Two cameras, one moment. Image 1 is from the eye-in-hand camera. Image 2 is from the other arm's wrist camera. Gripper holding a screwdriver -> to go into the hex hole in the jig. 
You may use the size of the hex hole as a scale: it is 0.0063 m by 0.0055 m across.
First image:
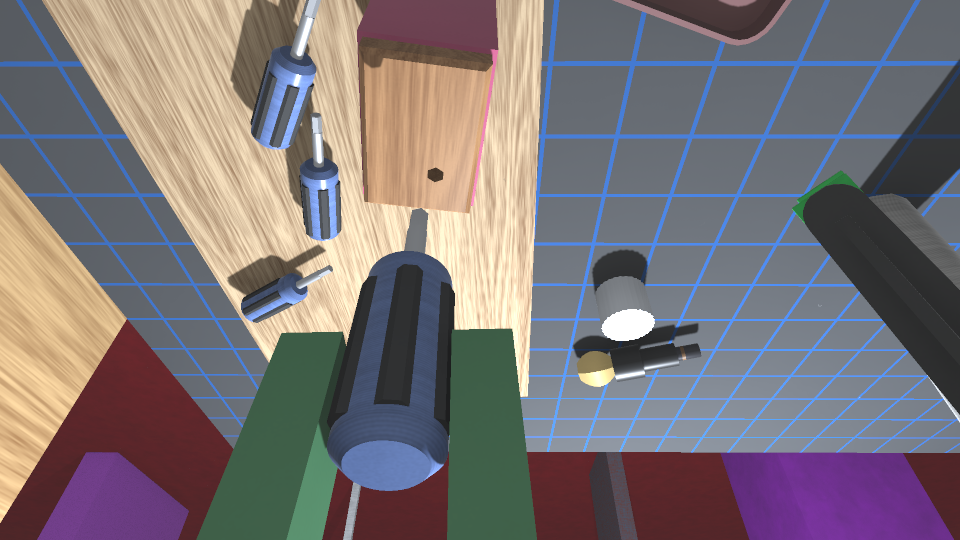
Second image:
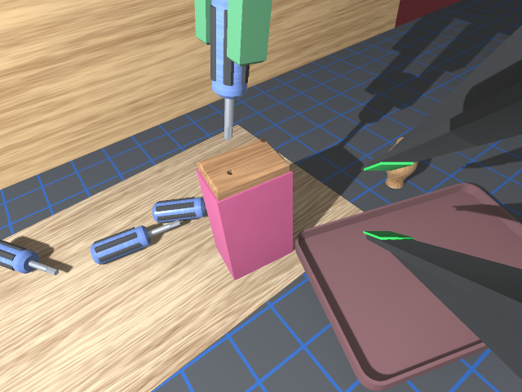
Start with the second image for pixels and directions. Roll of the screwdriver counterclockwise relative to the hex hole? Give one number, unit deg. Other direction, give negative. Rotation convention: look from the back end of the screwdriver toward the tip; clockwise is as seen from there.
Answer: -8
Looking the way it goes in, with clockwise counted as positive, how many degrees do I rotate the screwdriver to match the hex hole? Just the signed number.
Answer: -8
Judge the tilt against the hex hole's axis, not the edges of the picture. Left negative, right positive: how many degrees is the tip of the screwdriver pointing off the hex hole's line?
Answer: -9°
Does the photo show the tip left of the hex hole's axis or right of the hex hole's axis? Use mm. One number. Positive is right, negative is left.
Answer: 2
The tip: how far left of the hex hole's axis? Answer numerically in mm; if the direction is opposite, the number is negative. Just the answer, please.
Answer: -2
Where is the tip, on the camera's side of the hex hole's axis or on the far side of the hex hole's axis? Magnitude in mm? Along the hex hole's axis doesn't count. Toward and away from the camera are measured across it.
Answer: 4 mm to the far side
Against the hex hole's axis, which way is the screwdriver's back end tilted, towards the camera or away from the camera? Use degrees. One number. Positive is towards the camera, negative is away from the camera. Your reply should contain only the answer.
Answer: -3
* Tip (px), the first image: (419, 215)
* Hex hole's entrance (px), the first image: (435, 174)
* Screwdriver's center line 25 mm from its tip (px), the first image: (413, 262)
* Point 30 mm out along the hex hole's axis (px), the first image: (429, 232)
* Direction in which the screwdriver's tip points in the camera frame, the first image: [-0.03, -0.60, 0.80]
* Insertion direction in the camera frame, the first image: [0.00, -0.72, 0.69]
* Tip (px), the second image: (228, 138)
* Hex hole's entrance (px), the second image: (230, 172)
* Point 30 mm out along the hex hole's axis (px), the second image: (225, 137)
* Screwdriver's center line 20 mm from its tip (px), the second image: (229, 111)
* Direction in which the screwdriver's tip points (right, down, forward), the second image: [-0.08, 0.75, 0.66]
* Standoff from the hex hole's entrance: 26 mm
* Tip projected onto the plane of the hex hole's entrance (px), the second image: (233, 167)
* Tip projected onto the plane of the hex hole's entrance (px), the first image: (426, 166)
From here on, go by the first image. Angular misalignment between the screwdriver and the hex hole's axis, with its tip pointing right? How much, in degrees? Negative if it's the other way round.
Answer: 0
